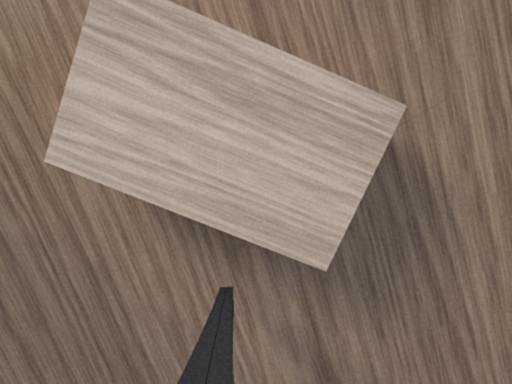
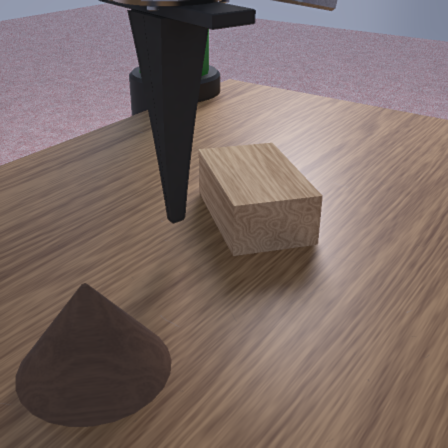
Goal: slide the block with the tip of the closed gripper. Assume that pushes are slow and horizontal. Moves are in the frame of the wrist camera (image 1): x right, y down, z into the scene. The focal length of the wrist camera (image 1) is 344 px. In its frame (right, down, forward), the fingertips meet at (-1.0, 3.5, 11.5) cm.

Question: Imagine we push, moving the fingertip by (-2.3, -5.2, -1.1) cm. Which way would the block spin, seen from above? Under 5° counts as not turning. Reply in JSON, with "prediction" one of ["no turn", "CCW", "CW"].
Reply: {"prediction": "CW"}
